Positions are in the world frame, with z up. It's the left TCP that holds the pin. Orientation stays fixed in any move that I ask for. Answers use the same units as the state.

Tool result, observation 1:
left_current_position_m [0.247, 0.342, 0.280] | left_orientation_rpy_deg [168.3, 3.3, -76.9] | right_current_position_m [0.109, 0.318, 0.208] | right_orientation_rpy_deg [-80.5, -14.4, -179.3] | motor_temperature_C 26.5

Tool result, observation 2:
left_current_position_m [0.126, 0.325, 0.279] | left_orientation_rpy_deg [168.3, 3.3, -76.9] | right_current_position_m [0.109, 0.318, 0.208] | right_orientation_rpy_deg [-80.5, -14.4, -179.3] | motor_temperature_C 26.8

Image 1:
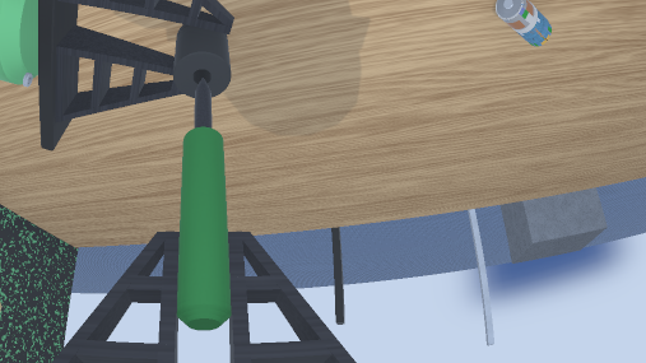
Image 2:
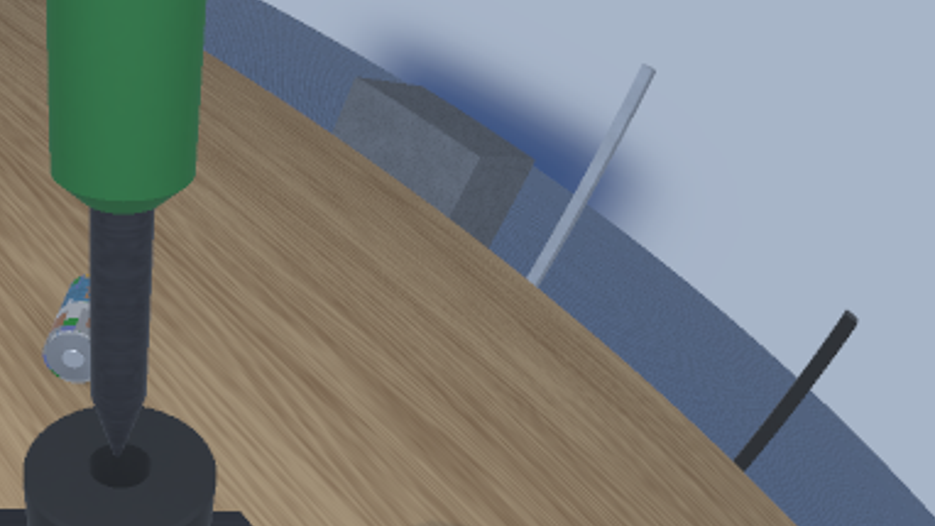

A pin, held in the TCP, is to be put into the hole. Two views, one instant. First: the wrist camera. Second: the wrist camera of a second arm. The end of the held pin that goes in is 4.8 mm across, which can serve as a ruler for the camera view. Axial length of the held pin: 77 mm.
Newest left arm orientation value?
[168.3, 3.3, -76.9]

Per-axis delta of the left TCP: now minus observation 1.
[-0.121, -0.017, -0.001]

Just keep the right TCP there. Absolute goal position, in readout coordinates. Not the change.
[0.109, 0.318, 0.208]
